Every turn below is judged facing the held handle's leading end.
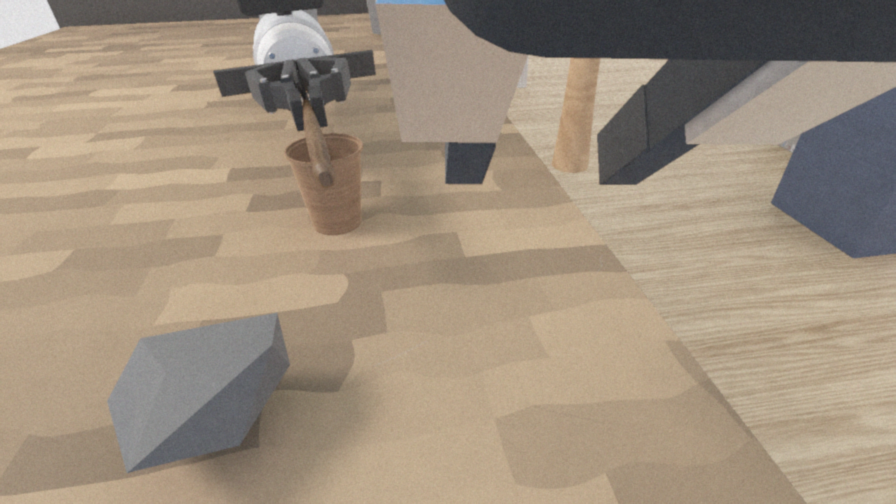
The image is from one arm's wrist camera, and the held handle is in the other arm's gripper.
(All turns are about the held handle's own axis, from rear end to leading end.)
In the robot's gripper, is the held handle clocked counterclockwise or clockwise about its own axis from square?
Counterclockwise
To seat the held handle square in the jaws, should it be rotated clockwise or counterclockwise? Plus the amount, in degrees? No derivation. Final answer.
11° clockwise
